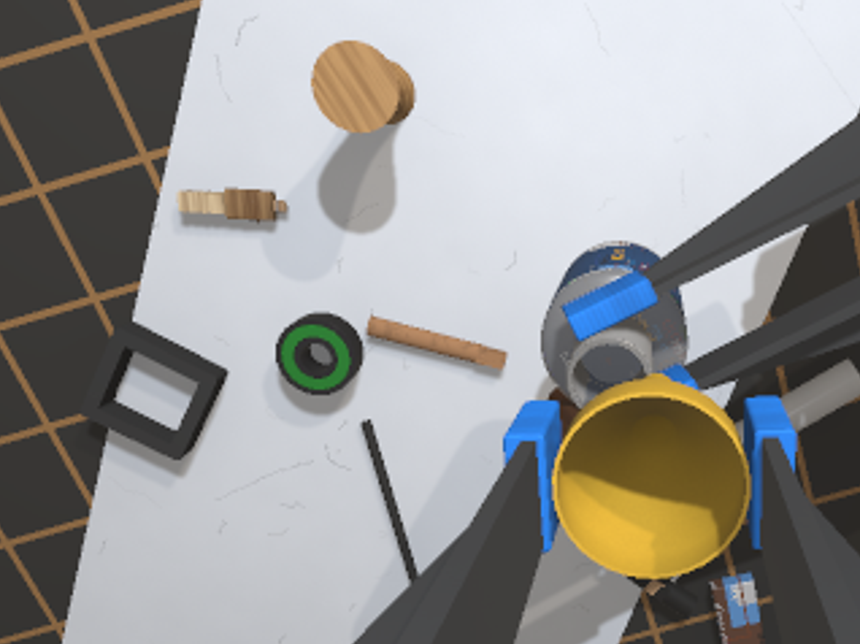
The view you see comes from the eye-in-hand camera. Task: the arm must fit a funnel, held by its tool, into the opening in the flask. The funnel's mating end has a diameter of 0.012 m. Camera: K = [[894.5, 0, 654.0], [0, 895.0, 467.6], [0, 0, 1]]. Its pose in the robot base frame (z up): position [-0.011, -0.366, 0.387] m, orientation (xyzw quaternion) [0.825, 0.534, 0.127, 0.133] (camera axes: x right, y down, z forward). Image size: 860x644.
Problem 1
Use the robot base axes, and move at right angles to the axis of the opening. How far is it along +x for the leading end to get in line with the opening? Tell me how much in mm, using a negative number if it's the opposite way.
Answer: -7.4
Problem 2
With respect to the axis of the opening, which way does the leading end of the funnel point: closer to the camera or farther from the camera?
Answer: Farther
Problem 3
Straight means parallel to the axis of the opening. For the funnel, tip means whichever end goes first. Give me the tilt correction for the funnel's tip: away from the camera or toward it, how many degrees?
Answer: Toward the camera, 3°
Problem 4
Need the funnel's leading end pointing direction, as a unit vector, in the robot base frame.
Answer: [0.07, 0.06, -1.00]
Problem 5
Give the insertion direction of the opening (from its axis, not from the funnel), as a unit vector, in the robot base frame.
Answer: [0.00, 0.07, -1.00]
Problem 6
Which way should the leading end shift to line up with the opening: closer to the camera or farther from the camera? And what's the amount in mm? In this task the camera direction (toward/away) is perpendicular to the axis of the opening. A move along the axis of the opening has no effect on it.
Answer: 2.0 mm closer
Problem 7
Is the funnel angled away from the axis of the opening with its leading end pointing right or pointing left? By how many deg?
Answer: 1° right
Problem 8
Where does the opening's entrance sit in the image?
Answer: (609, 380)
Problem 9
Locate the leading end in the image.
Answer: (656, 391)
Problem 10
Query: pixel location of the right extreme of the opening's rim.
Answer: (646, 382)
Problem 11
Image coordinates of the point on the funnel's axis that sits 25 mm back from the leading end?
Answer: (655, 416)
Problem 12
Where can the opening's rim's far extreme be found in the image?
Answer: (607, 415)
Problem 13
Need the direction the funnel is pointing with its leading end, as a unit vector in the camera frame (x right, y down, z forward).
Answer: [0.02, -0.32, 0.95]
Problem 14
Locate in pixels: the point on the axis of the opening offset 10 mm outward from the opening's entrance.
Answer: (607, 392)
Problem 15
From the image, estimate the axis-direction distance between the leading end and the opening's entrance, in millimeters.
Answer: 0.5
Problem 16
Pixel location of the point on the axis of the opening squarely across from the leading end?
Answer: (609, 381)
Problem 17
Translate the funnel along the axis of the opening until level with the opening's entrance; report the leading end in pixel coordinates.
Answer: (656, 390)
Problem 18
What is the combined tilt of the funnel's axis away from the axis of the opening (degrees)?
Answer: 4
